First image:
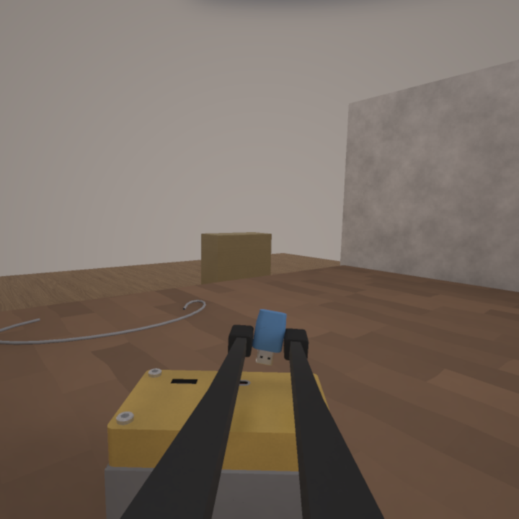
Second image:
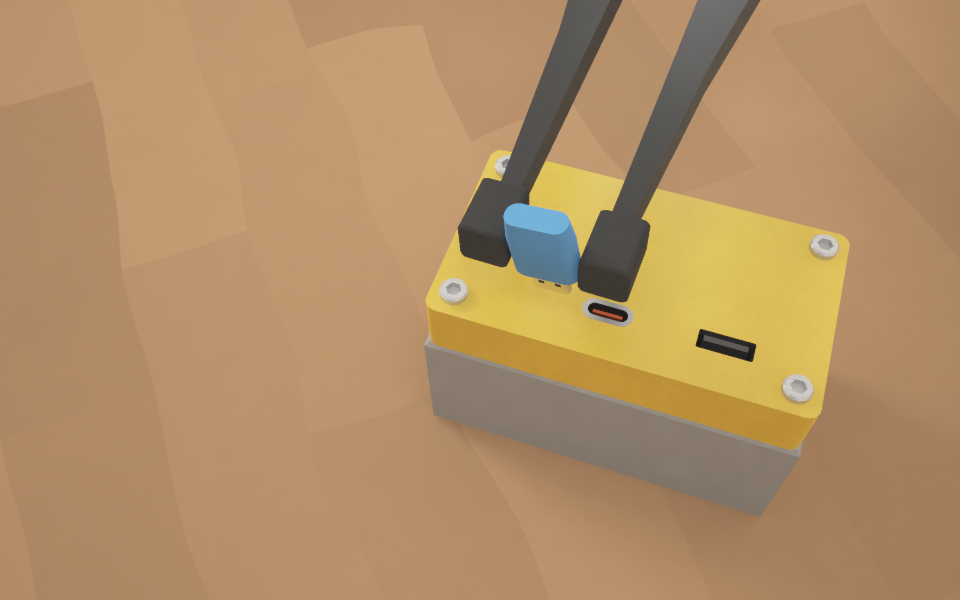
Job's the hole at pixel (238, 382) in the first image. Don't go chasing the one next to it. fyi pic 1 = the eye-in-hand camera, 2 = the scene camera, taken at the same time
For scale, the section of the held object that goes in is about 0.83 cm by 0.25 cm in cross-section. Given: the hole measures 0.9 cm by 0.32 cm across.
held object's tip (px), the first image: (264, 363)
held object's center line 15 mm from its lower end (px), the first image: (269, 333)
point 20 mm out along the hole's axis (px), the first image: (239, 342)
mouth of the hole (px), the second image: (607, 312)
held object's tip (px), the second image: (553, 286)
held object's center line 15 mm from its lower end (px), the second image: (543, 248)
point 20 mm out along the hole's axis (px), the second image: (617, 259)
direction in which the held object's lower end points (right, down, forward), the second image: [0.20, 0.49, 0.85]
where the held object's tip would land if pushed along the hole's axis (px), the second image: (551, 308)
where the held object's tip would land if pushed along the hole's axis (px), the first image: (263, 380)
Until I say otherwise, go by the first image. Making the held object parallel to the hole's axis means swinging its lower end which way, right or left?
right
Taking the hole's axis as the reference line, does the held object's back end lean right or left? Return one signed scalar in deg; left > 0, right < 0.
-9
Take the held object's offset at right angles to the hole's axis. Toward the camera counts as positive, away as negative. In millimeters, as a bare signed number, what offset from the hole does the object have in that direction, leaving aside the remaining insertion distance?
-2.6
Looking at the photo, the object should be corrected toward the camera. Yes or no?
Yes
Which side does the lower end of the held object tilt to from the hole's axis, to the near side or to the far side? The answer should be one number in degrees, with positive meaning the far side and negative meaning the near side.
-6
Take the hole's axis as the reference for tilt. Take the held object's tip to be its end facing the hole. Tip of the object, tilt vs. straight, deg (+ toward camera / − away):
6°
